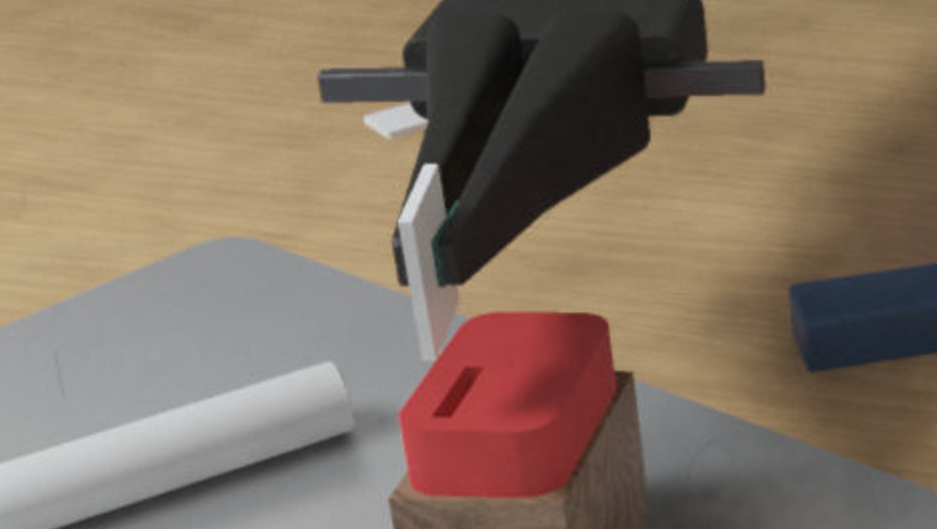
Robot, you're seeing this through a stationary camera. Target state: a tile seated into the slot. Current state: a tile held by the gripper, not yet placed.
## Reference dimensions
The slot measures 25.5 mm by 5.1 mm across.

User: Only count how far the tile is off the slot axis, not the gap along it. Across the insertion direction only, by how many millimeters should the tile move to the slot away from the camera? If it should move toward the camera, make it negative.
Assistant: +3.6 mm

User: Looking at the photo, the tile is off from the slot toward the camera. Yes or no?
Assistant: Yes

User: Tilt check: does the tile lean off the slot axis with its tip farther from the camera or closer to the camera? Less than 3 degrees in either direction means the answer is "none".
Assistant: farther

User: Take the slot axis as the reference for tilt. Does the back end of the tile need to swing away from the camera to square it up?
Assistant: Yes

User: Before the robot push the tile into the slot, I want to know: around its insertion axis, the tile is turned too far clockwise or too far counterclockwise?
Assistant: Too far counterclockwise
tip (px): (441, 330)
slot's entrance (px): (458, 391)
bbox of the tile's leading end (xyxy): [422, 300, 459, 361]
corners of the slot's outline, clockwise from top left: (465, 366), (484, 367), (450, 418), (430, 417)
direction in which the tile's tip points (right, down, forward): [-0.02, 0.82, 0.57]
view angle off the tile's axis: 53 degrees

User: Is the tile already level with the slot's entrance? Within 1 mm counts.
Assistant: no
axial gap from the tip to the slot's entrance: 19.2 mm
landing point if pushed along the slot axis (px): (452, 399)
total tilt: 11 degrees
